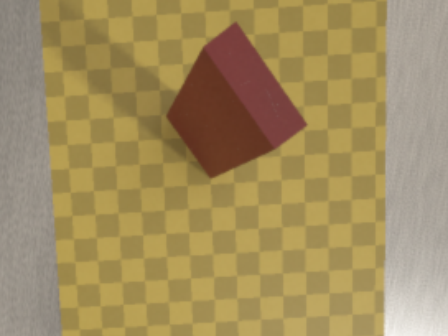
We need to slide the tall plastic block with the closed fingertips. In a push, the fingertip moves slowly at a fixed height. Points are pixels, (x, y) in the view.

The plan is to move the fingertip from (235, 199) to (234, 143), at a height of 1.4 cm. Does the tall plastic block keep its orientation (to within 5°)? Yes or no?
No
